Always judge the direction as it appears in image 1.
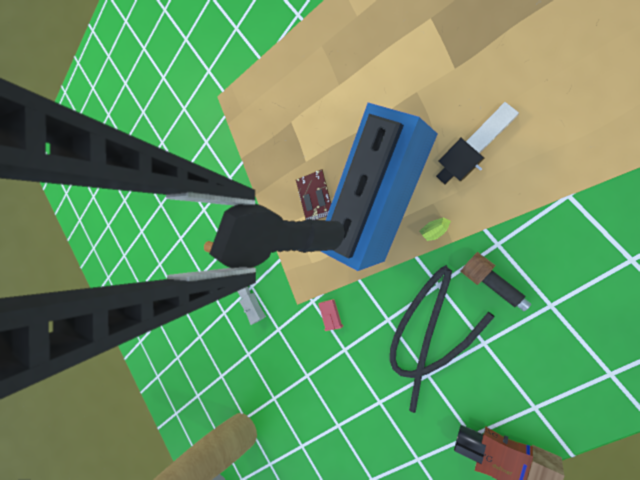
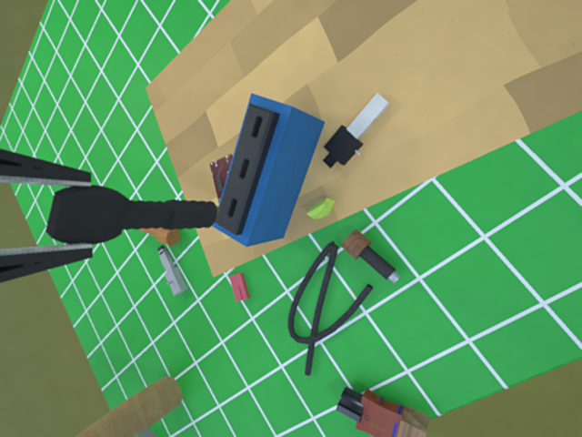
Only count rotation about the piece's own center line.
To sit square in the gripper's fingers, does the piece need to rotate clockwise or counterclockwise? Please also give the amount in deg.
27° counterclockwise
